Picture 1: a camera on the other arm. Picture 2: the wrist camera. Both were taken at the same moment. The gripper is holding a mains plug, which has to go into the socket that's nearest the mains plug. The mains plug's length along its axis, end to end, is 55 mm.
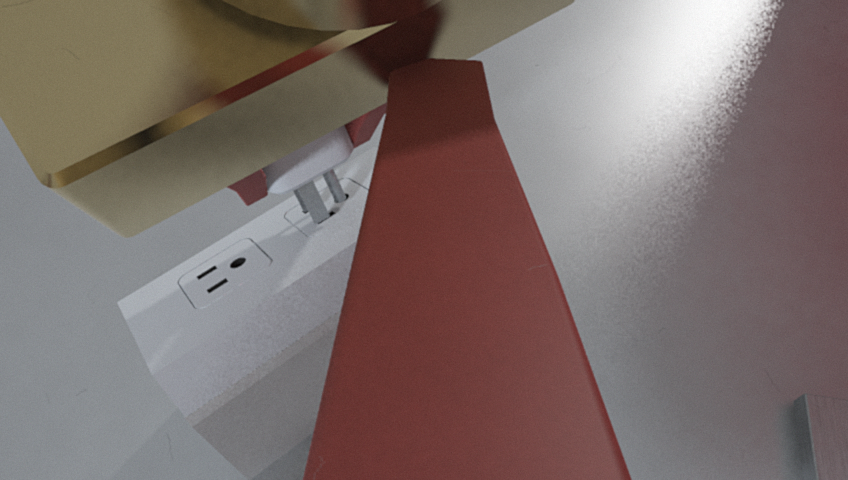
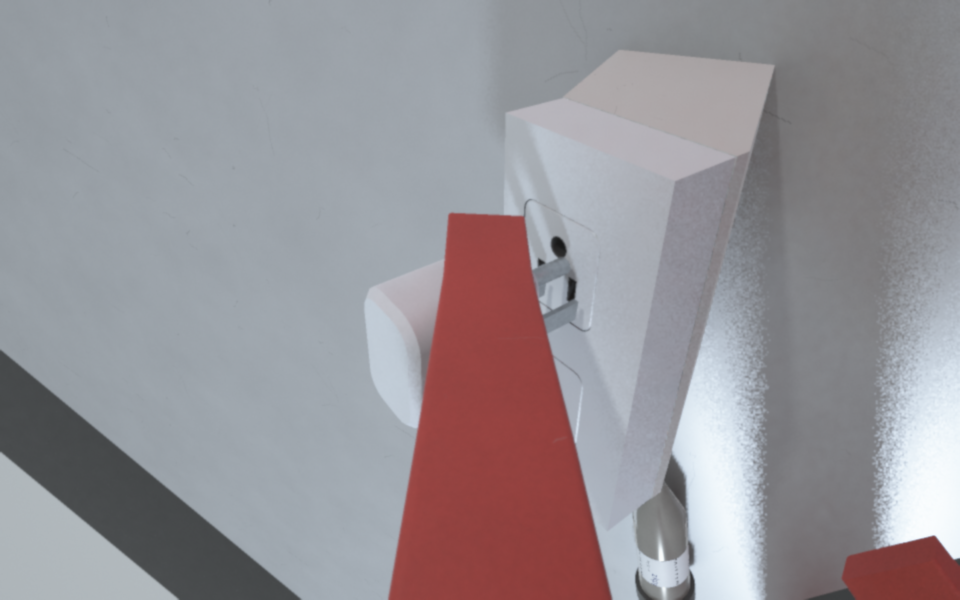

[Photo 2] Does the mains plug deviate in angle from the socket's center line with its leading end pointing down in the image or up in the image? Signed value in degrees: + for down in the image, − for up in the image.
0

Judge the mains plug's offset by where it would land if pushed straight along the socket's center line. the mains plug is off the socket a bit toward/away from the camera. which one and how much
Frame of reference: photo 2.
toward, 2 mm

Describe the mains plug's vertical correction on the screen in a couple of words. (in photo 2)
Move it up

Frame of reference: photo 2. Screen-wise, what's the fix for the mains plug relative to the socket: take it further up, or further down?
Take it further up on the screen.

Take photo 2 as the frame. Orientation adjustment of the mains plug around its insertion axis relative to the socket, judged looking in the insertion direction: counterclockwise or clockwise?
counterclockwise

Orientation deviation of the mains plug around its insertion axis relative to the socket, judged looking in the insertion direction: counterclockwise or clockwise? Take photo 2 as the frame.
clockwise
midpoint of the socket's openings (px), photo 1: (329, 205)
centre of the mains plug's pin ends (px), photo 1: (328, 207)
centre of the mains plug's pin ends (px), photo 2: (562, 282)
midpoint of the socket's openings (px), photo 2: (557, 265)
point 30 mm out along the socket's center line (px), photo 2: (470, 303)
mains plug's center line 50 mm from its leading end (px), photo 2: (405, 355)
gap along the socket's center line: 0.2 cm
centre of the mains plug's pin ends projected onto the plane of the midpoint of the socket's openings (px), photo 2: (568, 279)
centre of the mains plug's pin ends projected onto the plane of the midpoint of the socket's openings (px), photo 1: (330, 212)

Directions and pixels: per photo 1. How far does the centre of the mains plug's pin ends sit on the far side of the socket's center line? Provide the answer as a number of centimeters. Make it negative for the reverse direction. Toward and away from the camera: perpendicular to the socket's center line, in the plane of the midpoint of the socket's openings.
-0.5

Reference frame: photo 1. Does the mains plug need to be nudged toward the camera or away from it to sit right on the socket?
Away from it
